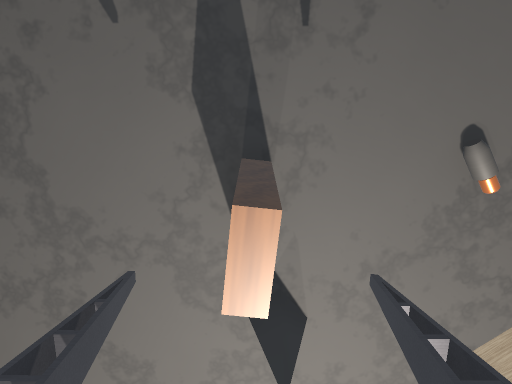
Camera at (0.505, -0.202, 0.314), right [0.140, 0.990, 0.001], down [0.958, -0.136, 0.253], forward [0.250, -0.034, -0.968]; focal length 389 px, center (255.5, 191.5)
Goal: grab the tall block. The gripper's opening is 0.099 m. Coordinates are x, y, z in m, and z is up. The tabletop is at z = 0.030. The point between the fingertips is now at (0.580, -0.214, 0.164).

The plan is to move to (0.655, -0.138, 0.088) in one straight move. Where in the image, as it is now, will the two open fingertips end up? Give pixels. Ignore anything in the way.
(309, 311) and (460, 313)

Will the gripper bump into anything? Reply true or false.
true

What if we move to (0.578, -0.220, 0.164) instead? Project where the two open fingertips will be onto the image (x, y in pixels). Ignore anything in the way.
(120, 274) and (355, 277)

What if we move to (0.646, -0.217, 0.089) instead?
(187, 314) and (338, 316)
